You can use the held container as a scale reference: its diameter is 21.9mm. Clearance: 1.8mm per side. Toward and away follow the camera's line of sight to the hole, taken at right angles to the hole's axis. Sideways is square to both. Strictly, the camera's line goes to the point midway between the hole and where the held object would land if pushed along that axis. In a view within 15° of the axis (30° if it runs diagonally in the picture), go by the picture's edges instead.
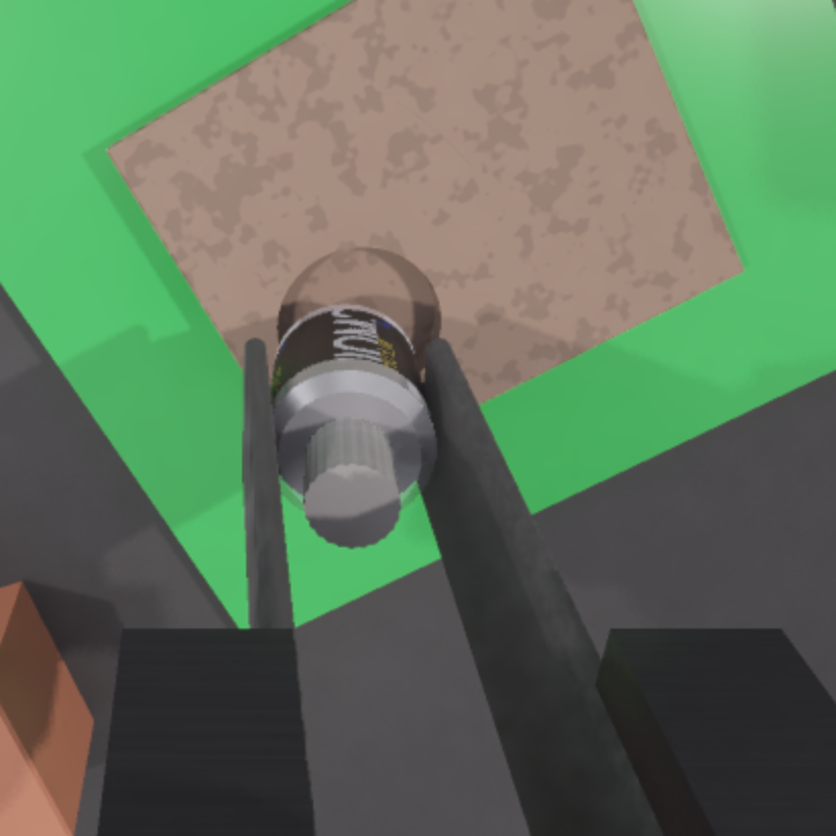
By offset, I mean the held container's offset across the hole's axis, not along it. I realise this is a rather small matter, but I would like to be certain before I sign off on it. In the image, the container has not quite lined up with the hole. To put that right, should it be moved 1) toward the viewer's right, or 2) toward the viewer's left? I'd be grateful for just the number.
1
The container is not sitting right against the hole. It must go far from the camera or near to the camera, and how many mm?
Near to the camera, by 5.0 mm.
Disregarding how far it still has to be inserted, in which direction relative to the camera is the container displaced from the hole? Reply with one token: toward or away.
away
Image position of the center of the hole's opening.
[359, 326]
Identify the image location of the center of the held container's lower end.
[344, 366]
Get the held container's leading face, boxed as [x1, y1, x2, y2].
[287, 312, 402, 418]
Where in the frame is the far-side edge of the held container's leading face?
[363, 415]
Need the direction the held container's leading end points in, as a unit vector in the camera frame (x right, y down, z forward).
[0.11, -0.32, 0.94]
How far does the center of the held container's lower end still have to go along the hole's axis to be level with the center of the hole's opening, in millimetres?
1.1 mm
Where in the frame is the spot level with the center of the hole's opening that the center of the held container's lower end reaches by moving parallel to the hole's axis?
[343, 363]
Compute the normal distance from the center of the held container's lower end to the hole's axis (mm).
6.6 mm
